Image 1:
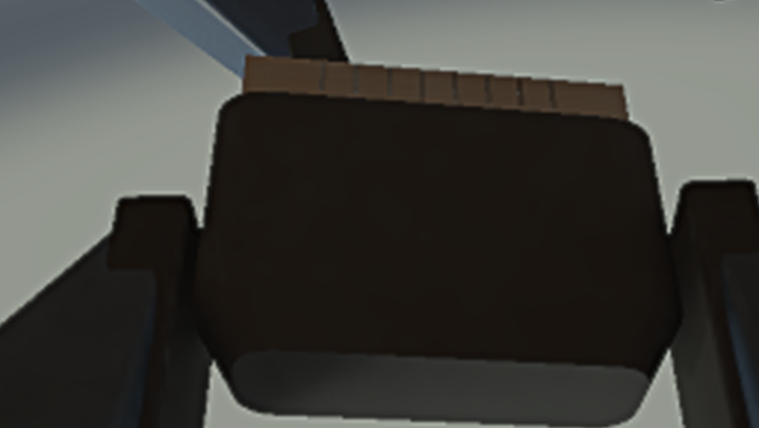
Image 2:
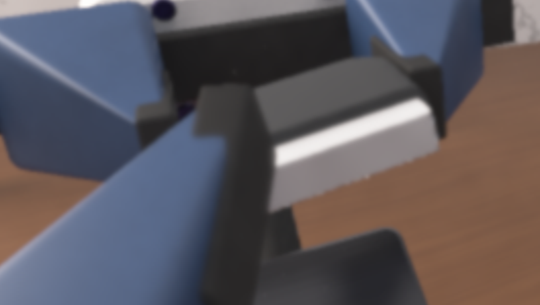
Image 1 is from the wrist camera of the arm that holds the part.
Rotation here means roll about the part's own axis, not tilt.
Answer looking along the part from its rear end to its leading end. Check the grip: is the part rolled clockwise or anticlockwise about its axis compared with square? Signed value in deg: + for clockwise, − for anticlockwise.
8
